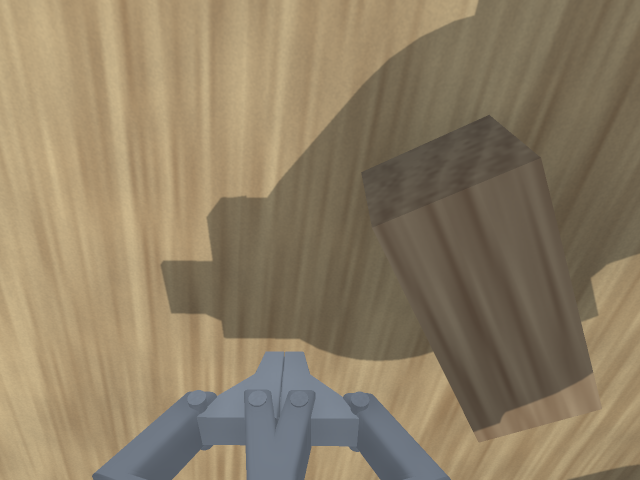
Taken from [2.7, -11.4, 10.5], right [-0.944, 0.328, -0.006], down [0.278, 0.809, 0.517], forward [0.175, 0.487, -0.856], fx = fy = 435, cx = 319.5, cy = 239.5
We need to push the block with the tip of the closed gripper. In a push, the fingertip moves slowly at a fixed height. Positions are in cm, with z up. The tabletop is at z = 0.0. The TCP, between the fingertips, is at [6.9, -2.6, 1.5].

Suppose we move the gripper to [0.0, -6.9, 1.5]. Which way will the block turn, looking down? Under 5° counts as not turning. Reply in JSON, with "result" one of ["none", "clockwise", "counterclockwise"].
{"result": "clockwise"}
